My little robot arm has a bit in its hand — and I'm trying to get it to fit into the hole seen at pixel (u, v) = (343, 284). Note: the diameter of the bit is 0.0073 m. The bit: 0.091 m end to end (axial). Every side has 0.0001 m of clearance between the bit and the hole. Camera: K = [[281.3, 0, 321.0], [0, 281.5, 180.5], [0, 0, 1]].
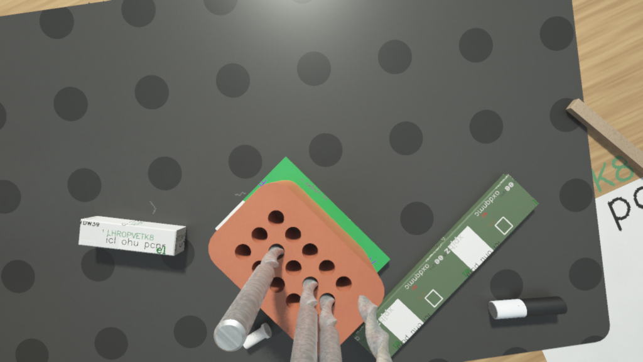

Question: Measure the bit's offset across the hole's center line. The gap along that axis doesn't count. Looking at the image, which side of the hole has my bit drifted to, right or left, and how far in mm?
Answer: Right, 7.1 mm

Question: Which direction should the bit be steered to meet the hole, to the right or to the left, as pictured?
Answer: It should be steered to the left.

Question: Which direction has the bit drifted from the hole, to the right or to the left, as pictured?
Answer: It has drifted to the right.

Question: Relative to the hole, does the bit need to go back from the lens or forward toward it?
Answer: Forward toward the lens, 2.1 mm.

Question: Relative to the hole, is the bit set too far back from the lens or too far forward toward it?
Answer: Too far back from the lens, 2.1 mm.
